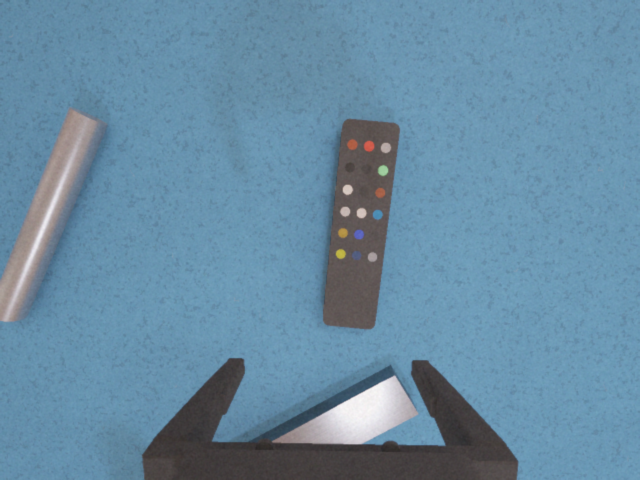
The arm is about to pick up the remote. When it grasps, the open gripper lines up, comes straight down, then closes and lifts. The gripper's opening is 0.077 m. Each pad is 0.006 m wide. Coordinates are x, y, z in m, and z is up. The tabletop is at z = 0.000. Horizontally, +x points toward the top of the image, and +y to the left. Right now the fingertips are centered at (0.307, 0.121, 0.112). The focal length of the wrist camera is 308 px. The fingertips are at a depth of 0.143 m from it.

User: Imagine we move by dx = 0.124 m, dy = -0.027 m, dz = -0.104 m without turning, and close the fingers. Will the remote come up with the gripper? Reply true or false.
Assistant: true

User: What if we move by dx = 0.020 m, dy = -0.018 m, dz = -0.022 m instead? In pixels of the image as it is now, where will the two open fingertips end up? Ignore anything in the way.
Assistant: (288, 307) and (436, 308)

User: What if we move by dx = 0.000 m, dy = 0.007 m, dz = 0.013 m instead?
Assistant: (220, 383) and (402, 385)

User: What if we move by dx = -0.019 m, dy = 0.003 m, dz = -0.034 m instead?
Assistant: (255, 365) and (388, 366)

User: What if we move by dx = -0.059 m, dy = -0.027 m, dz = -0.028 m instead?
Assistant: (307, 435) and (441, 437)

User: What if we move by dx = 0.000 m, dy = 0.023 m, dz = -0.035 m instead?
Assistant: (221, 332) and (354, 333)

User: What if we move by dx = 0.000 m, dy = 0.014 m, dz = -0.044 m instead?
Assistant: (241, 326) and (368, 327)

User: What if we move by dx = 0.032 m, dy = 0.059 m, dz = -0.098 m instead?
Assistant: (201, 257) and (301, 257)
